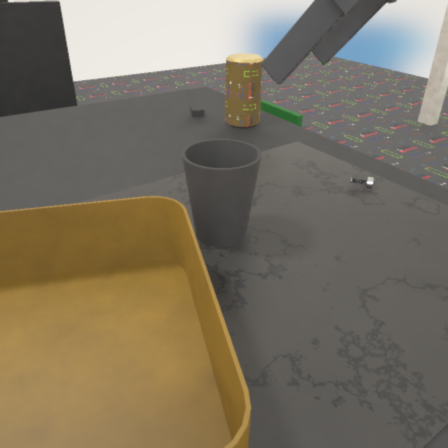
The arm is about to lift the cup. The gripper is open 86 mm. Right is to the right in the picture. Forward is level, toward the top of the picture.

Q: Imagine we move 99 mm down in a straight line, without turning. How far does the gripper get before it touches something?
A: All the way
